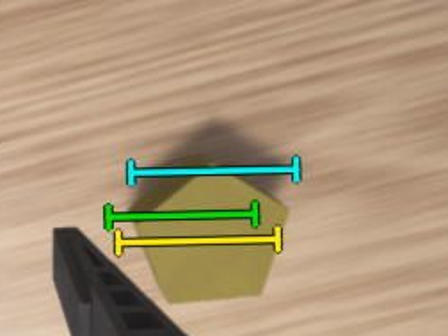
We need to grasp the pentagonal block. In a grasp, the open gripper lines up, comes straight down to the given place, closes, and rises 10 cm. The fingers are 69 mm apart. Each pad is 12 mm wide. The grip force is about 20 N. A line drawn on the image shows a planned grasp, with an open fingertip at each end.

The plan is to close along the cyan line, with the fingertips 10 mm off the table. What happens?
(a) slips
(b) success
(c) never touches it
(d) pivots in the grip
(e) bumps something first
a
